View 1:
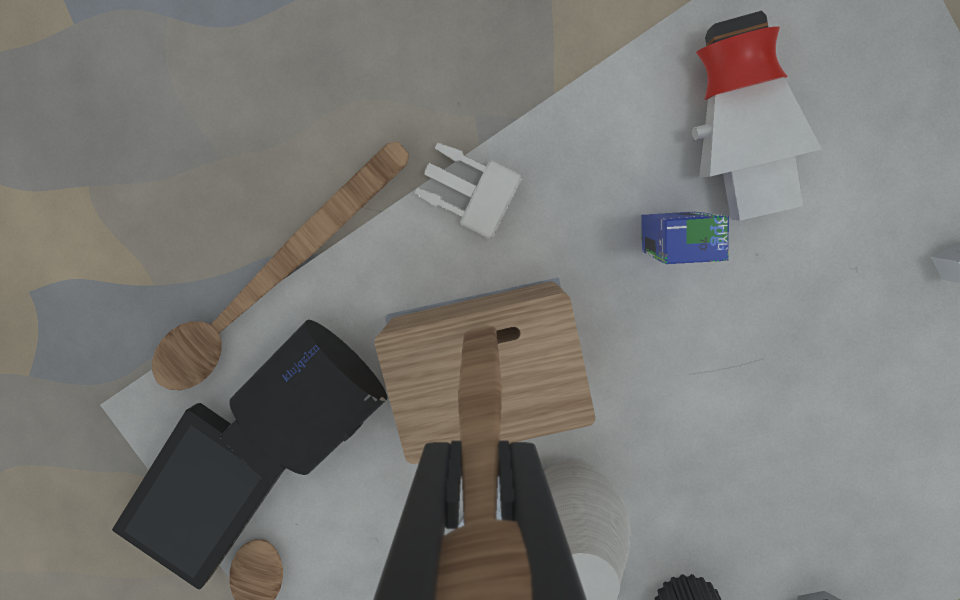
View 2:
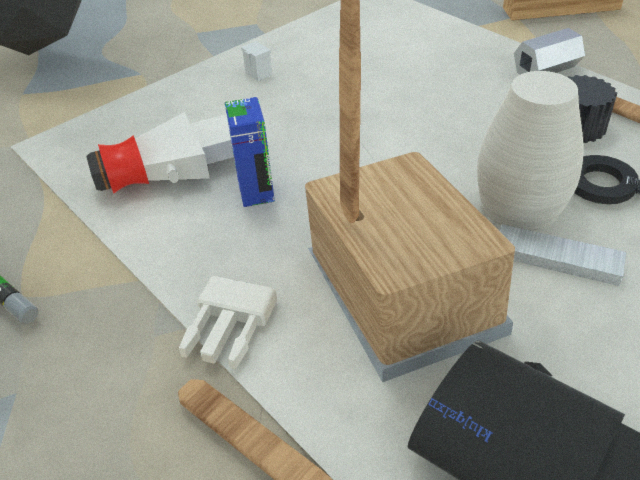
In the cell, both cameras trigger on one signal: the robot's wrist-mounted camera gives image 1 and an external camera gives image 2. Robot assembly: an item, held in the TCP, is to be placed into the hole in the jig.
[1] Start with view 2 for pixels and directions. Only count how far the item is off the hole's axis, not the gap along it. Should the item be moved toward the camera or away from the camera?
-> away from the camera
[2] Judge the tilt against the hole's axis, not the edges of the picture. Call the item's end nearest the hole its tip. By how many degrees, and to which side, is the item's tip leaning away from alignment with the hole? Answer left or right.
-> 4 degrees, left
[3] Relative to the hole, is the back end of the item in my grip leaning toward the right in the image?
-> Yes
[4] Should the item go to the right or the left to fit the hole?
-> It should go to the right.
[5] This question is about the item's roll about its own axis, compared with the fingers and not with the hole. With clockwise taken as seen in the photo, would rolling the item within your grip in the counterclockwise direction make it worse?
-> Yes
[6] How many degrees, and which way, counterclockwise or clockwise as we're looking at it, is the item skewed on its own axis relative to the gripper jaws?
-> 13 degrees counterclockwise
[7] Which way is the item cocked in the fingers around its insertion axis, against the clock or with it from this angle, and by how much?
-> Against the clock, 13°
